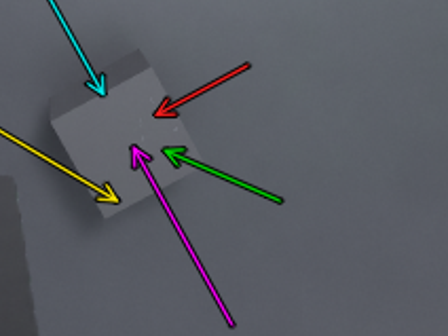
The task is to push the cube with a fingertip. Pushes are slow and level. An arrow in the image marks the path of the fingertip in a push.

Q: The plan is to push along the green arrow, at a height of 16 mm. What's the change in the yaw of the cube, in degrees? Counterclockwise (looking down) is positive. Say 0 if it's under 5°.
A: 10
